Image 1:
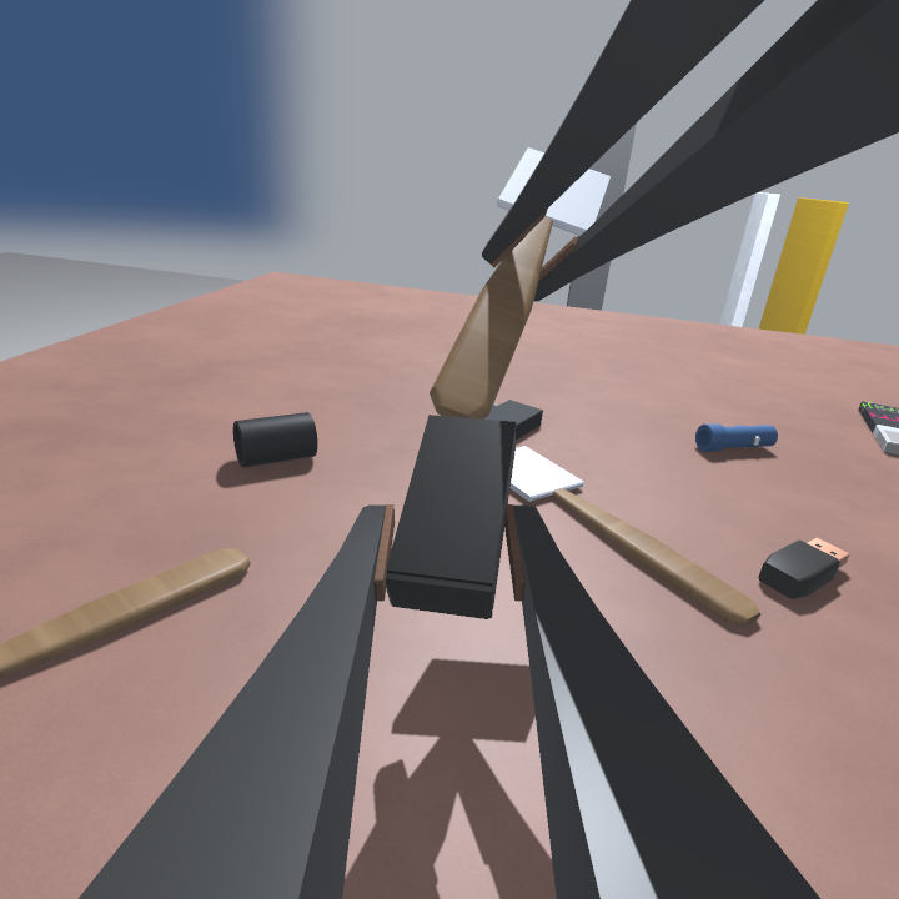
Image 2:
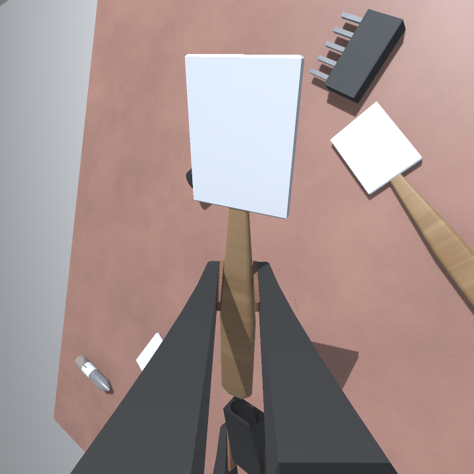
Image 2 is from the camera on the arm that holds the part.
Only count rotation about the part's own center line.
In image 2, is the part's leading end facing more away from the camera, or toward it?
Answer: away
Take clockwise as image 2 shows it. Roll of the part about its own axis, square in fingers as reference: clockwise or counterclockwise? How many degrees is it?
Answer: 25 deg clockwise
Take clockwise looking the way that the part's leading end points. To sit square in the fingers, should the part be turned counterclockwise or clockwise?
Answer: counterclockwise
